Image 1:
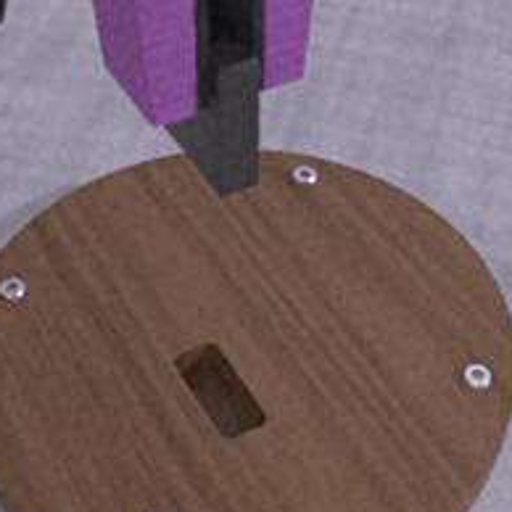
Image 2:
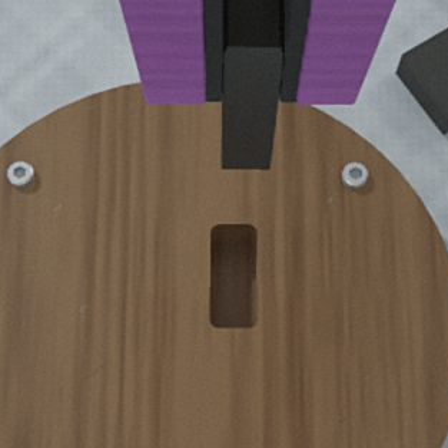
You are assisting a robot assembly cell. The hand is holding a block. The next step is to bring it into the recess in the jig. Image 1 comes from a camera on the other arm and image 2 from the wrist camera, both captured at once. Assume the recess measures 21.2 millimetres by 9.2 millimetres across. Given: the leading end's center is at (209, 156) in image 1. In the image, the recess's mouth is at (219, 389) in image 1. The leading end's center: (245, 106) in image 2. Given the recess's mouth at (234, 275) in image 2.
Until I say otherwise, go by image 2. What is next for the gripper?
It's lined up and straight, so guide it straight in.
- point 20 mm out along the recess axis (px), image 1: (216, 315)
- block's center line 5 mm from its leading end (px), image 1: (208, 129)
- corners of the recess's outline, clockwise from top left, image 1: (169, 358), (213, 339), (271, 421), (225, 442)
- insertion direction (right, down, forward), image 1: [-0.06, 0.56, 0.82]
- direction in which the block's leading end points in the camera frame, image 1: [-0.05, 0.56, 0.83]
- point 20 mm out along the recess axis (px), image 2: (236, 227)
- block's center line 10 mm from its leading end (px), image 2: (248, 52)
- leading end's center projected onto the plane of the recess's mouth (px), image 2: (235, 277)
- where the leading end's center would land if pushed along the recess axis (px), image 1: (216, 388)
